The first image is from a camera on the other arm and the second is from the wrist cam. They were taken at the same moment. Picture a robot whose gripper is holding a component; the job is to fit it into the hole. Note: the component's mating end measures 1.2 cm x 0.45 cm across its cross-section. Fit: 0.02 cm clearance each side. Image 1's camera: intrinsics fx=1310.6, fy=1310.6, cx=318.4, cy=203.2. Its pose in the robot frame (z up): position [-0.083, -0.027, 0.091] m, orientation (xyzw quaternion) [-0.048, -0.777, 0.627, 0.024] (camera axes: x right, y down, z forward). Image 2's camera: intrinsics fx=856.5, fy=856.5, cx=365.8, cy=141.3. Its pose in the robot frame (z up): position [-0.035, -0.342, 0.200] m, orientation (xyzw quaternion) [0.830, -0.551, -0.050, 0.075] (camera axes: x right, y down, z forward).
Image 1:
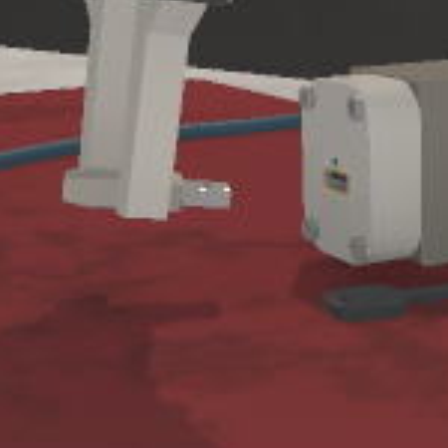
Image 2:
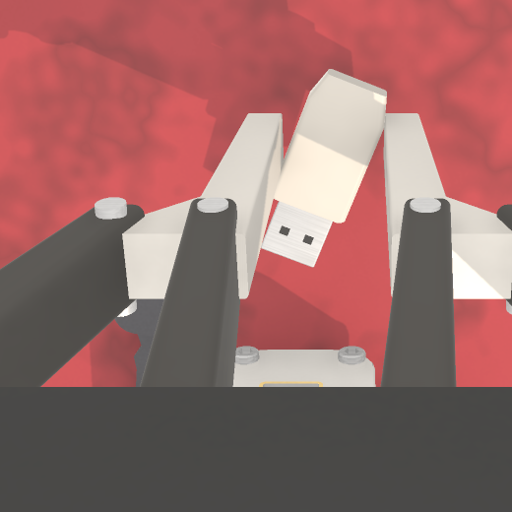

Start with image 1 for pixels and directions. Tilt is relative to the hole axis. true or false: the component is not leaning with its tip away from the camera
true

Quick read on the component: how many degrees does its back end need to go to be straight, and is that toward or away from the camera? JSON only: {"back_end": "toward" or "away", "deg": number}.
{"back_end": "toward", "deg": 20}

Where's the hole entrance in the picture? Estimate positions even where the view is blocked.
[336, 181]

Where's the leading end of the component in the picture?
[229, 195]

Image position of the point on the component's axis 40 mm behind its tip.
[66, 185]

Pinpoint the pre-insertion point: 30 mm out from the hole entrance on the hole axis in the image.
[232, 195]

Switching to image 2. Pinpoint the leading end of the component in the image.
[288, 254]

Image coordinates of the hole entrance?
[290, 388]

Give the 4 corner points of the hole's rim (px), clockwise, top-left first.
[263, 383], [319, 383], [318, 393], [260, 393]

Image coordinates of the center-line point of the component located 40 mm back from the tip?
[356, 84]

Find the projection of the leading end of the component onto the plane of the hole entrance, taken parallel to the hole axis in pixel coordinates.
[290, 388]

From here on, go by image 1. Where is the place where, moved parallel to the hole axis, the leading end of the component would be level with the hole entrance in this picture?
[336, 181]
